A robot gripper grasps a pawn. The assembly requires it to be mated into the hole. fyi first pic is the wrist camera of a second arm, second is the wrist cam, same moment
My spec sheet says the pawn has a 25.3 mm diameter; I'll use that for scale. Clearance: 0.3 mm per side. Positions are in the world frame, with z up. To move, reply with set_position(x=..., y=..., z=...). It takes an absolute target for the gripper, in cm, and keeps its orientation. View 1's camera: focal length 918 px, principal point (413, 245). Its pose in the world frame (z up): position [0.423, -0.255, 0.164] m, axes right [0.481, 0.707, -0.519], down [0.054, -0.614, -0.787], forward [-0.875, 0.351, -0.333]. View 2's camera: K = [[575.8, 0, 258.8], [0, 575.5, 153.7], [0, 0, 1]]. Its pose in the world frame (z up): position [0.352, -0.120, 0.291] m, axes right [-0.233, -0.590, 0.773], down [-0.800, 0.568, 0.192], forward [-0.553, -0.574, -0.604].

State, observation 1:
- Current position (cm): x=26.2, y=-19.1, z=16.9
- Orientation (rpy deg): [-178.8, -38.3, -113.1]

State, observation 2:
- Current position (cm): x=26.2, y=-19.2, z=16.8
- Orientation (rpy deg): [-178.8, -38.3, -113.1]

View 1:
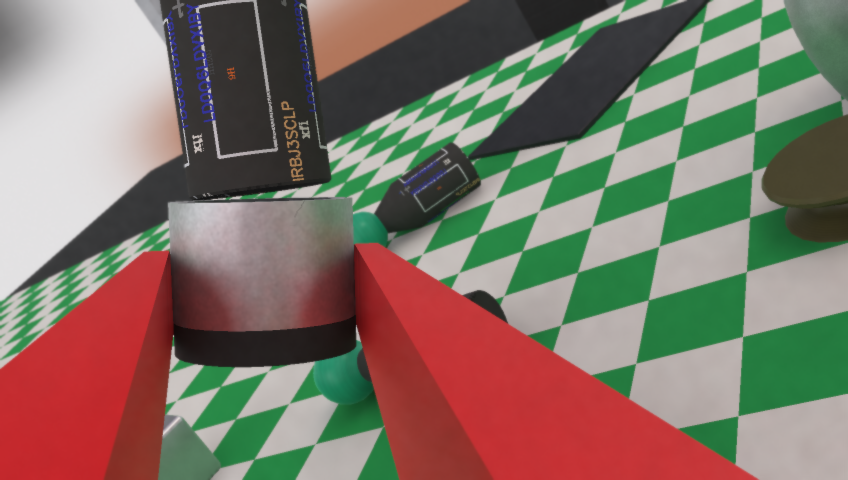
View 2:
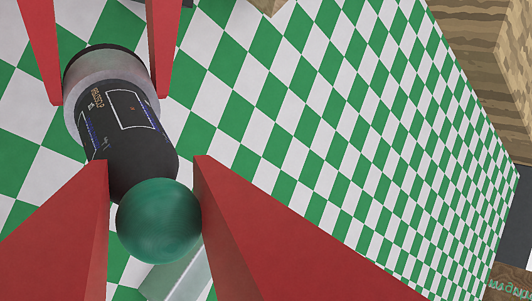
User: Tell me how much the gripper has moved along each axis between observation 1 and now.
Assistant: x=0.0, y=-0.1, z=-0.1
